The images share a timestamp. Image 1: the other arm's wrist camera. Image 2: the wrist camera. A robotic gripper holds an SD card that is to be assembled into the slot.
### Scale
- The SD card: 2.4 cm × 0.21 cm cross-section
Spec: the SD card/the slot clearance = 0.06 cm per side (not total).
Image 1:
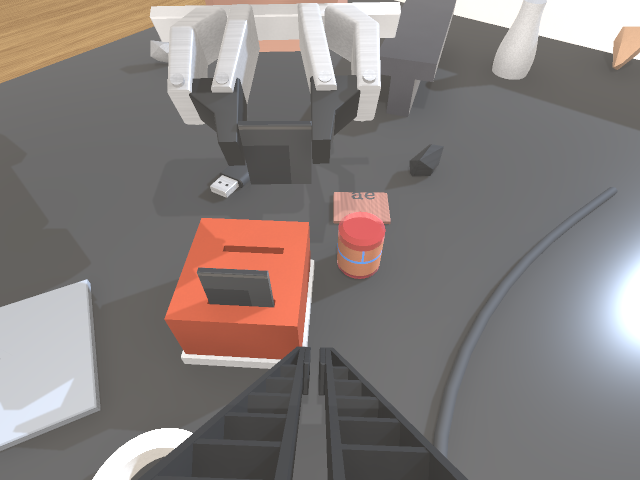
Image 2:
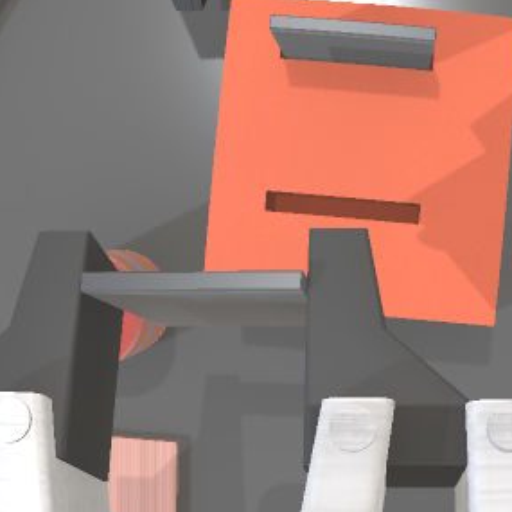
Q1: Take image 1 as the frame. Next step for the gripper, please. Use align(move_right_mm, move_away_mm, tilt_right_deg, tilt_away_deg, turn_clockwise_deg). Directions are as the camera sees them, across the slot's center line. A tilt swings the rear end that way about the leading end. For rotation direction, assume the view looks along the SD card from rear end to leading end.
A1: align(-15.4, -13.7, 1, 12, 5)
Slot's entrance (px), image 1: [253, 249]
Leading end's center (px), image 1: [281, 182]
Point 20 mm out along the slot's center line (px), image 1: [246, 215]
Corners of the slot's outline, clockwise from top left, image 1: [224, 245], [284, 247], [283, 254], [222, 251]
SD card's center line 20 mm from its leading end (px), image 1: [277, 147]
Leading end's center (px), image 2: [242, 318]
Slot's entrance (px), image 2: [342, 207]
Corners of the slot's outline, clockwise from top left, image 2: [266, 190], [420, 203], [418, 224], [264, 210]
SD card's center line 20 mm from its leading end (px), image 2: [212, 297]
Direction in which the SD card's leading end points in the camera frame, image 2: [0.02, 0.15, 0.99]
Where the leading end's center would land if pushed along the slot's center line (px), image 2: [264, 306]
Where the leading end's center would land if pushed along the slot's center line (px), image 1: [285, 220]

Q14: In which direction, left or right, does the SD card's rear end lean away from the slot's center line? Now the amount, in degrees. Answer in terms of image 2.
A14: 1° left
